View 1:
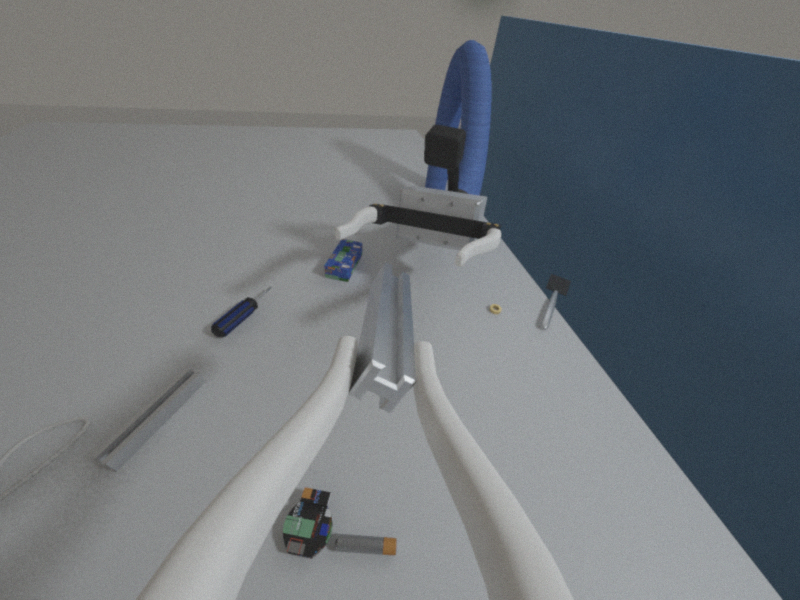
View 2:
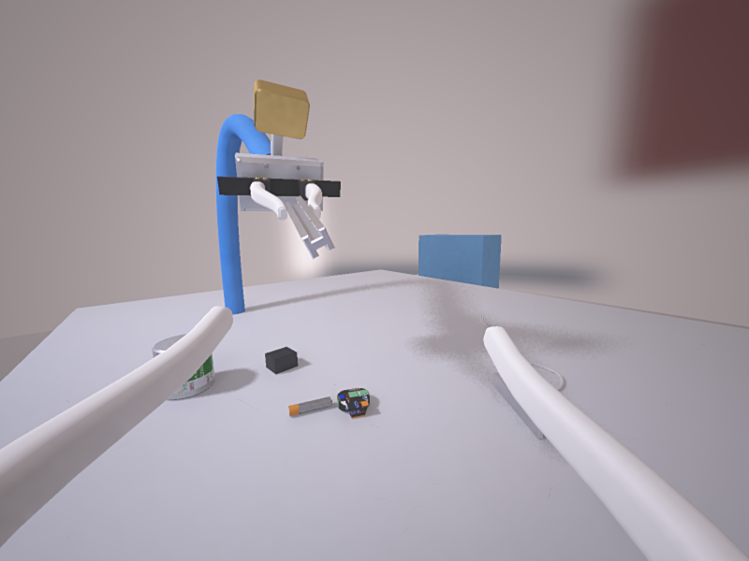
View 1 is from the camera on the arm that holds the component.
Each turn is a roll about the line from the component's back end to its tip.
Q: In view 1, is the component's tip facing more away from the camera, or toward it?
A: Away
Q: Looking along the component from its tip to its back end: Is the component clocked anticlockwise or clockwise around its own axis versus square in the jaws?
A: Anticlockwise
